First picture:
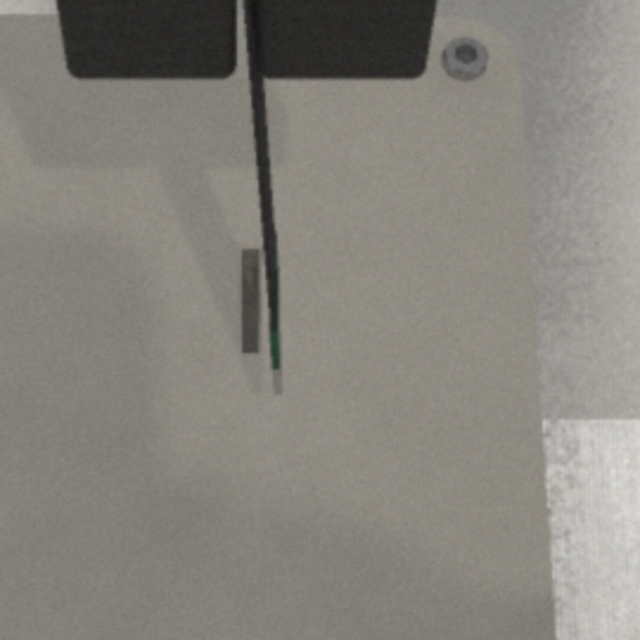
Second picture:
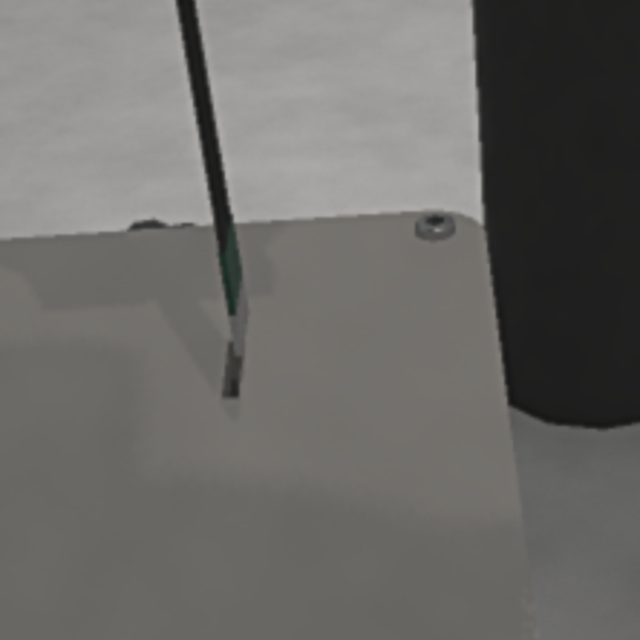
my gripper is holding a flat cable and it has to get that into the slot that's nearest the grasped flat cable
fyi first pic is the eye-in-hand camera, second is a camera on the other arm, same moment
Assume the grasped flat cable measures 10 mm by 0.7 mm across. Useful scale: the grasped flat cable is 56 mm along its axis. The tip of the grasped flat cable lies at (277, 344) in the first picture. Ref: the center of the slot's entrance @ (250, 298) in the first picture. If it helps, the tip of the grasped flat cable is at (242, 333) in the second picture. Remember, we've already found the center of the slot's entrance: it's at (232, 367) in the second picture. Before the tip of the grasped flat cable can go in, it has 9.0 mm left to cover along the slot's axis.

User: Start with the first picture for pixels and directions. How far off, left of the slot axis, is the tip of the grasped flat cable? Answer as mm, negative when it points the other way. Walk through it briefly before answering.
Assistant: Tip at (277, 344), slot at (250, 298)
Gap along the axis ≈ 9.0 mm
Pushed straight in, it lands at (276, 388)
Its miss has a component of 27.4 px right
Scale that way ≈ 10.78 px/mm
Offset = 27.4 / 10.78 = 2.5 mm
Final answer: -2.5
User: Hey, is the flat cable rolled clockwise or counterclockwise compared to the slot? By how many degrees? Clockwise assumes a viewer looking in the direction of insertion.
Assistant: 0°
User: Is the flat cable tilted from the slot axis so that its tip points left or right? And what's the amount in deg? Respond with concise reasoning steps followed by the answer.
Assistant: Tip at (277, 344)
30 mm back along its center line: (260, 121)
If it were straight, that would be at (284, 157)
The difference has a component of 24.9 px left
At about 14.03 px/mm, that's 24.9 / 14.03 = 1.8 mm
Its upper end leans asin(1.8 / 30) = 3° that way, so its tip points right
Final answer: Right, 3°
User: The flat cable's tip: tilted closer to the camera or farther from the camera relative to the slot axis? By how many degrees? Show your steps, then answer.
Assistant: Tip at (277, 344)
30 mm back along its center line: (260, 121)
If it were straight, that would be at (284, 157)
The difference has a component of 36.8 px farther from the camera
At about 11.99 px/mm, that's 36.8 / 11.99 = 3.1 mm
Its upper end leans asin(3.1 / 30) = 6° that way, so its tip points closer to the camera
Final answer: Closer, 6°
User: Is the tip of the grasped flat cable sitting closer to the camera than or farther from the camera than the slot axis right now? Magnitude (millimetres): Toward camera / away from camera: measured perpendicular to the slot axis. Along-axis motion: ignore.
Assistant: Closer, 9.1 mm
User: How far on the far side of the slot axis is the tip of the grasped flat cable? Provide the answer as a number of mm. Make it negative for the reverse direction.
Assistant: -9.1
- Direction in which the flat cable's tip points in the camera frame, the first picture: [0.06, 0.47, 0.88]
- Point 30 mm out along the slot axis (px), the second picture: (197, 85)
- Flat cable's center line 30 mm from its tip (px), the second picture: (188, 15)
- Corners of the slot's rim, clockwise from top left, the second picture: (227, 340), (243, 339), (238, 396), (221, 397)
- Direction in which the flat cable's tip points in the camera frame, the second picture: [0.14, 0.89, 0.43]
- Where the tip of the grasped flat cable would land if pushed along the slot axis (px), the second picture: (252, 415)
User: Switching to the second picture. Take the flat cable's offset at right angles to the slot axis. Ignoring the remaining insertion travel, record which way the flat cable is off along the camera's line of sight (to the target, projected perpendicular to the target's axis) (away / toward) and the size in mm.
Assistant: Toward, 9.4 mm
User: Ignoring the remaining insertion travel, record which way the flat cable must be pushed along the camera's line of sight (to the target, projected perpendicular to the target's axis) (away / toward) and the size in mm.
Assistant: Away, 9.4 mm
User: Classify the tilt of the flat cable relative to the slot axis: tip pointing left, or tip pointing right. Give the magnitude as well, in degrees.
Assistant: Right, 3°
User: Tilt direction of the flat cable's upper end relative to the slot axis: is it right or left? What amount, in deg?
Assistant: Left, 3°
